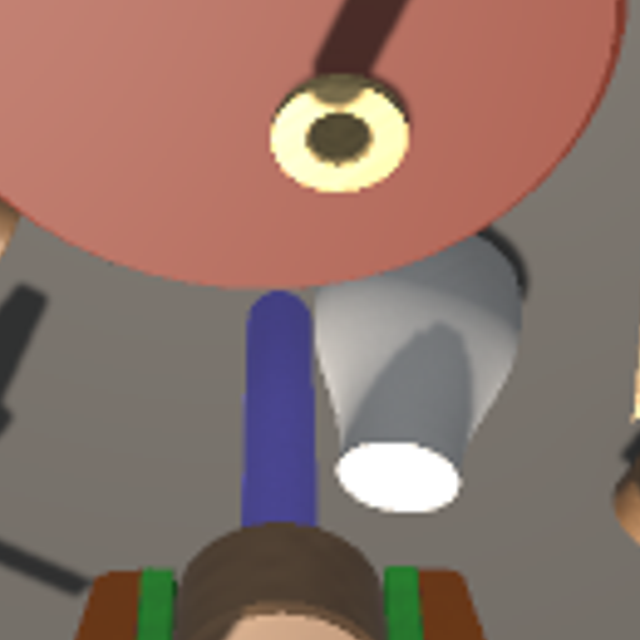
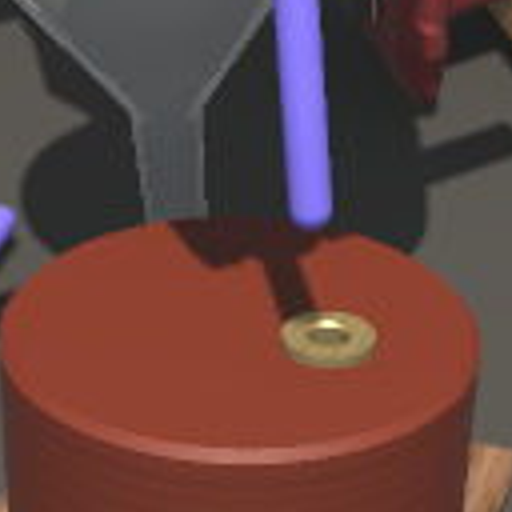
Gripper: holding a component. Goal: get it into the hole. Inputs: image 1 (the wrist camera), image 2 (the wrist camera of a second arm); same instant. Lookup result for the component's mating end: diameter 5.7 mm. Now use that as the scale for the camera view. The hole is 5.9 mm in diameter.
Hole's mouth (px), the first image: (339, 139)
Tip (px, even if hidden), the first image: (279, 305)
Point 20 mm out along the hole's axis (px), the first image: (346, 280)
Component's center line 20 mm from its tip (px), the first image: (279, 443)
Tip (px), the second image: (312, 229)
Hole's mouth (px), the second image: (328, 334)
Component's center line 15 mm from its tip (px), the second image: (304, 117)
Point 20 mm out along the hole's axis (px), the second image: (335, 206)
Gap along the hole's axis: 20 mm
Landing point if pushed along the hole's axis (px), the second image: (306, 355)
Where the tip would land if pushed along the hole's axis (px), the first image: (278, 167)

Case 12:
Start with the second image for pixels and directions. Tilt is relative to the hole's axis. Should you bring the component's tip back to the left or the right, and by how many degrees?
The left, 7°

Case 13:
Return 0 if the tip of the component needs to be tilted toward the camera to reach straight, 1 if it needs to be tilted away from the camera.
1

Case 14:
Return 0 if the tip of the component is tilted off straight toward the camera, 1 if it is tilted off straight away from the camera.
0

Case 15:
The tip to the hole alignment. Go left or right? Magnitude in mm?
3 mm right

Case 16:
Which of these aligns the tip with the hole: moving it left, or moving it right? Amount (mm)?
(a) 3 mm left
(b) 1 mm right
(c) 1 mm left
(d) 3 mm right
d

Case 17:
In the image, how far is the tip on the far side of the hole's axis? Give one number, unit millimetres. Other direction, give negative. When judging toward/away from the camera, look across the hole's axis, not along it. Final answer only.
-6

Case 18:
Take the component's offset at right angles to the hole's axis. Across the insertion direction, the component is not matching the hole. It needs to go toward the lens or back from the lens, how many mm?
Back from the lens, 6 mm.

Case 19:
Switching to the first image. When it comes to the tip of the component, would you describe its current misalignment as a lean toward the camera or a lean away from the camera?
Away

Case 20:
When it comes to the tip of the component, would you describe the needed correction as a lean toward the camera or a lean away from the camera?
Toward
